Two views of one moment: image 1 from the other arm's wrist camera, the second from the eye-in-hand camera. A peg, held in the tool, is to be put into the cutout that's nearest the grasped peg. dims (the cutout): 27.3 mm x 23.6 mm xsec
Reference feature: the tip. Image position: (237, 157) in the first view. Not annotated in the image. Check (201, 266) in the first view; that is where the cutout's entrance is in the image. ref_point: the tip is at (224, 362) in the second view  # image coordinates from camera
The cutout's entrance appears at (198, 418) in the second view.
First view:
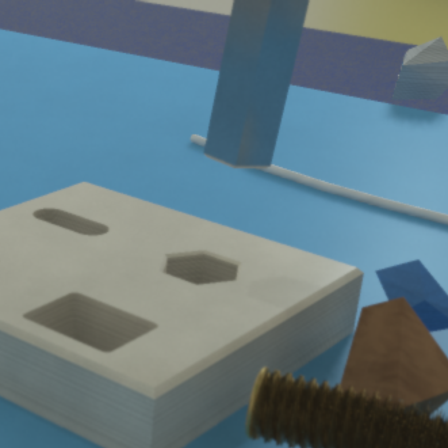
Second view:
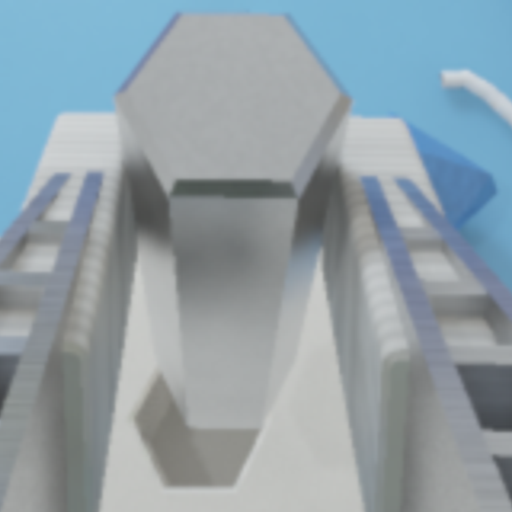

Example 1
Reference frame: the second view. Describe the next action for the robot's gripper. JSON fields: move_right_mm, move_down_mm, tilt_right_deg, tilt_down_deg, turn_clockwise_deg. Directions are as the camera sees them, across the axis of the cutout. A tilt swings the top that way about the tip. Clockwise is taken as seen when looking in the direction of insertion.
{"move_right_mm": -9.0, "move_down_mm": 0.2, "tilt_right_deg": -6, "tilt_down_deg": 1, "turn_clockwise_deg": 0}

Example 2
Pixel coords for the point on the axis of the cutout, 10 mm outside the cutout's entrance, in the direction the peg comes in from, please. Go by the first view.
(203, 238)

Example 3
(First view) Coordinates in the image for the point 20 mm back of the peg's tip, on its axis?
(251, 92)

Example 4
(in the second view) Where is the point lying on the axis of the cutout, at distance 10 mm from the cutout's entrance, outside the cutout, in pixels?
(192, 406)

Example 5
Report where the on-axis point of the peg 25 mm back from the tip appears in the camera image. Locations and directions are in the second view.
(226, 313)

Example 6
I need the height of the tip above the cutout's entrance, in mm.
38.8

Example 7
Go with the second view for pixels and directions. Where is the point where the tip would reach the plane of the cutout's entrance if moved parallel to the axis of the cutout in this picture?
(243, 416)

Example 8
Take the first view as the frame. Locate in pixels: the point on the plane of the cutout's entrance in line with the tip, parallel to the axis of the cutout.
(224, 274)

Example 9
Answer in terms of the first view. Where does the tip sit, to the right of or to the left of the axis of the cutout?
right
